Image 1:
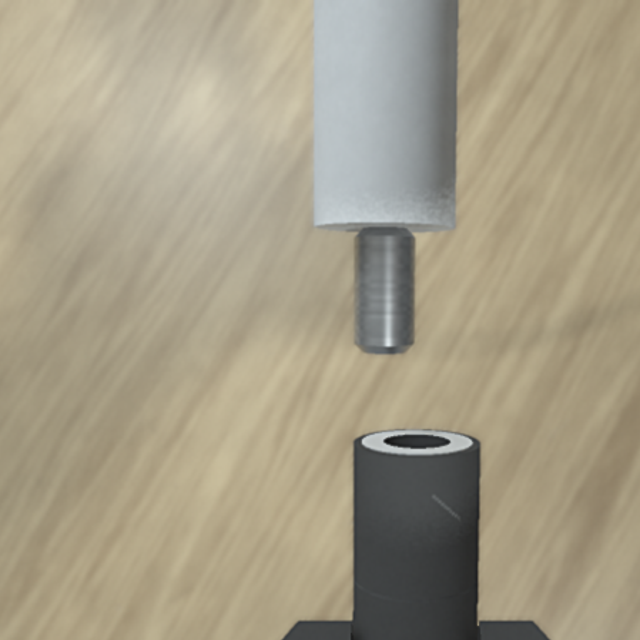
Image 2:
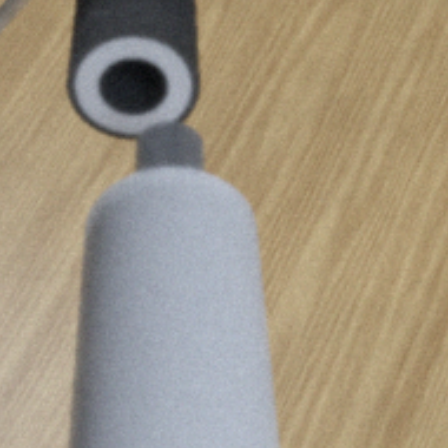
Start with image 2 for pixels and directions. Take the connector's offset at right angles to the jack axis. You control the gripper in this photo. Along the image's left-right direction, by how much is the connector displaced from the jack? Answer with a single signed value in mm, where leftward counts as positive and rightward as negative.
-3.0 mm
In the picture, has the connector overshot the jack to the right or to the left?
It has overshot to the right.
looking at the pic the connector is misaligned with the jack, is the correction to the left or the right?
to the left
